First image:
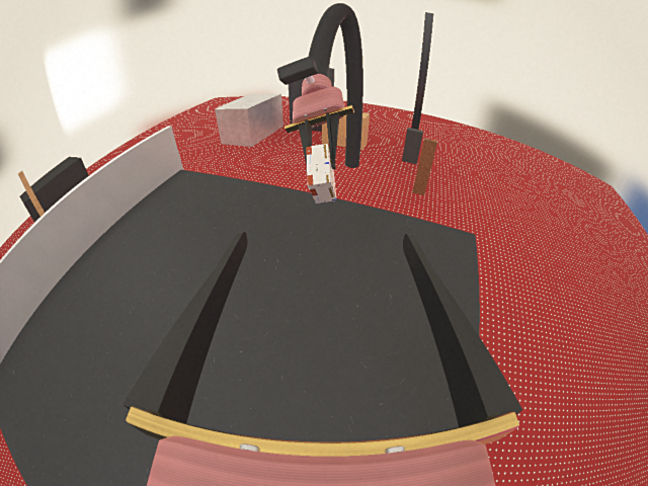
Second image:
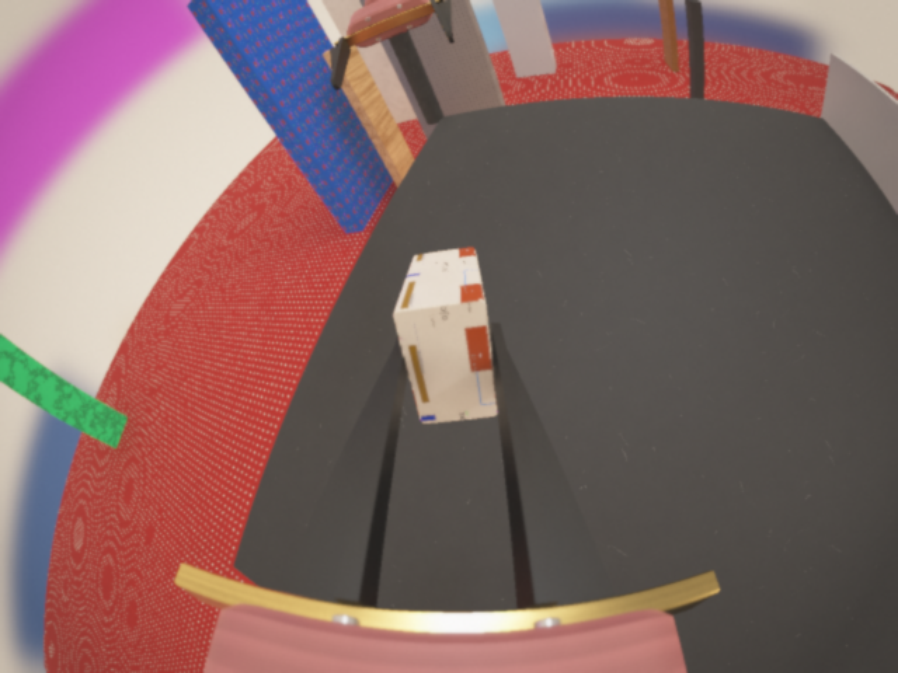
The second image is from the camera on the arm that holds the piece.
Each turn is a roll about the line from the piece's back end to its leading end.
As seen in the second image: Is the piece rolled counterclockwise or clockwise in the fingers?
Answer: counterclockwise
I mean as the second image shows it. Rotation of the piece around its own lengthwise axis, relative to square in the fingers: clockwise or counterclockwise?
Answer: counterclockwise
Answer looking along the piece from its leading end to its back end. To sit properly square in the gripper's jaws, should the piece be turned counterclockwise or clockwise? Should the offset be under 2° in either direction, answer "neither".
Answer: counterclockwise
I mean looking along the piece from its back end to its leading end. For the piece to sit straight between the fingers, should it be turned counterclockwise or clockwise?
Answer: clockwise
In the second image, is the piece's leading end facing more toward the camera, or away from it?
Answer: away
